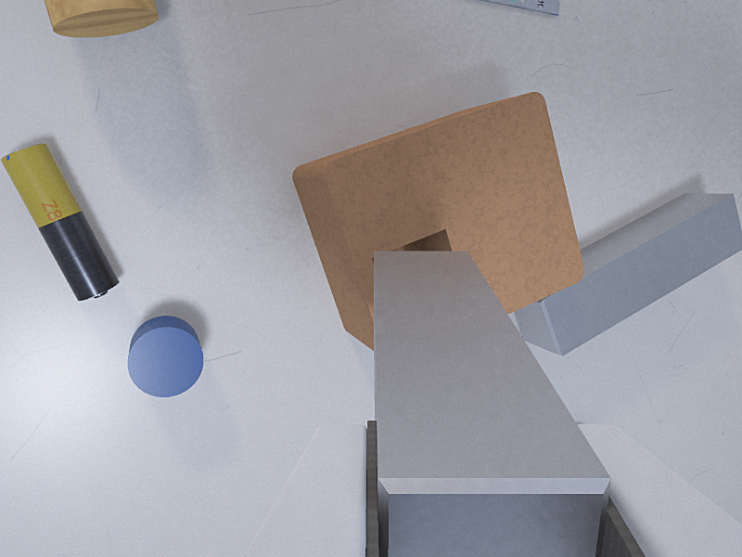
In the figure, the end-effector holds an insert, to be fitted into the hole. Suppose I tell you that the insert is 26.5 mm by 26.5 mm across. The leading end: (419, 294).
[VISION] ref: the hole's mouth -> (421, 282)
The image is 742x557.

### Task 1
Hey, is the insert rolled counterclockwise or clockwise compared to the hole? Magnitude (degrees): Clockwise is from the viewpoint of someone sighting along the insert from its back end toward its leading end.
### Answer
17° clockwise

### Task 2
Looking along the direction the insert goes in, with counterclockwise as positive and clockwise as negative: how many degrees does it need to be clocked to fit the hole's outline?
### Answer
17°

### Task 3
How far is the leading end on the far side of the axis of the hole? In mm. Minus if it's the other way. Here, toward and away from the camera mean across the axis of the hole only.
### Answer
-10

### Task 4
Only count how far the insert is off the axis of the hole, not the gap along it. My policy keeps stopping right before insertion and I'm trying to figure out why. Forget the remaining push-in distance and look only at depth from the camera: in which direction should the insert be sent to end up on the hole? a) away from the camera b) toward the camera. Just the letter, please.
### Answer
a

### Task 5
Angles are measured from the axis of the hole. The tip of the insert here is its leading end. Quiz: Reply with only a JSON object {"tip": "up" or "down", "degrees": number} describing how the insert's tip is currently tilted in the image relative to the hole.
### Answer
{"tip": "up", "degrees": 15}

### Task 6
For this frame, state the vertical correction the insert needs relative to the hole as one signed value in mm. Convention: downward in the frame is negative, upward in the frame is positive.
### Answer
+4 mm

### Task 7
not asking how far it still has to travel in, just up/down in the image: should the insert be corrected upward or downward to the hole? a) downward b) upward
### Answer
b

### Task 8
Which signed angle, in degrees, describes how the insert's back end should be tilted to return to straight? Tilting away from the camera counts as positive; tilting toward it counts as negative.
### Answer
+15°

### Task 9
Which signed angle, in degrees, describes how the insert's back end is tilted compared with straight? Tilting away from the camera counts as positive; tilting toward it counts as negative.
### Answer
-15°

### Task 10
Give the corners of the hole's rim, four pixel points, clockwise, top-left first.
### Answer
(371, 258), (445, 228), (467, 304), (396, 336)

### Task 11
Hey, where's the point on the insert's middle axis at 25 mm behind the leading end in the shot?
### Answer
(427, 325)

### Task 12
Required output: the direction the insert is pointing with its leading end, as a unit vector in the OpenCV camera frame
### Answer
[0.00, -0.29, 0.96]

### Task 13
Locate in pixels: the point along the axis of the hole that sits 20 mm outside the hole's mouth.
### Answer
(448, 292)

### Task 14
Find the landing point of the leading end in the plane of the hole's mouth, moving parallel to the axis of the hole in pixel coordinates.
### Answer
(390, 283)

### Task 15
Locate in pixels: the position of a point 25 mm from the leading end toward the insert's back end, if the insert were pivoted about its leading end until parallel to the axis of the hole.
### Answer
(460, 310)
